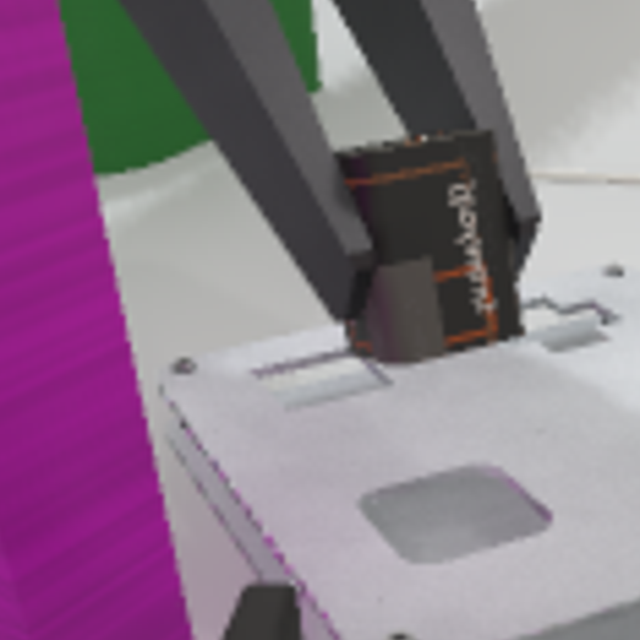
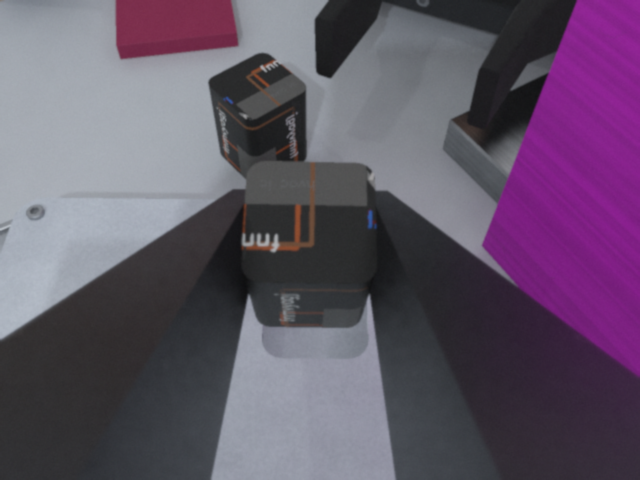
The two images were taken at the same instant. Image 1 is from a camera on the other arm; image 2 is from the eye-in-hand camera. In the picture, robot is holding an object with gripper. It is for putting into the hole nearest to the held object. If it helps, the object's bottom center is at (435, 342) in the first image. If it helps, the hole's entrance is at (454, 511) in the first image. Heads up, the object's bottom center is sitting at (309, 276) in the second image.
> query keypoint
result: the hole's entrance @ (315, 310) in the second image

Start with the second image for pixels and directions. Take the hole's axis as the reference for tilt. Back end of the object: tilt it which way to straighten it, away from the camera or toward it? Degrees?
Away from the camera, 13°
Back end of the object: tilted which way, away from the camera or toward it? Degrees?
Toward the camera, 13°
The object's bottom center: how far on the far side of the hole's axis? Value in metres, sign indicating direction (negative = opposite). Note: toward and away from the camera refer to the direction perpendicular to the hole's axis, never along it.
-0.005
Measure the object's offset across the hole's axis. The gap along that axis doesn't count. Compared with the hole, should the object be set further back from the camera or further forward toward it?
Further back
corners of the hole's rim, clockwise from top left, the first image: (348, 497), (490, 458), (565, 525), (413, 572)
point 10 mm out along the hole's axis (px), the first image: (450, 448)
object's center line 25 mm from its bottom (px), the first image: (401, 149)
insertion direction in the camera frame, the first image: [0.04, 0.83, 0.55]
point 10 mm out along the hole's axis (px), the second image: (315, 287)
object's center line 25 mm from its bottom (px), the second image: (310, 222)
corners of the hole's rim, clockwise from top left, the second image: (266, 266), (365, 267), (369, 359), (260, 358)
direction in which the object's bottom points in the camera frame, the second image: [-0.02, 0.37, 0.93]
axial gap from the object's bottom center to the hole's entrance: 0.023 m
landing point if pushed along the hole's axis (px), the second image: (309, 332)
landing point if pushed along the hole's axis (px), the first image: (445, 492)
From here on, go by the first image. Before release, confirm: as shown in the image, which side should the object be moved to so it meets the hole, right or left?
Right
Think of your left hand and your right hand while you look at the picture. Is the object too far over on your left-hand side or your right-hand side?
It's too far over on the left-hand side.
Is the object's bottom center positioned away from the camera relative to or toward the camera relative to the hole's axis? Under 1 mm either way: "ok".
away
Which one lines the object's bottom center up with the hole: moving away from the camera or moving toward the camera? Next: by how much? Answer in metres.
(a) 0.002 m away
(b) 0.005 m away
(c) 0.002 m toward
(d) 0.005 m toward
d
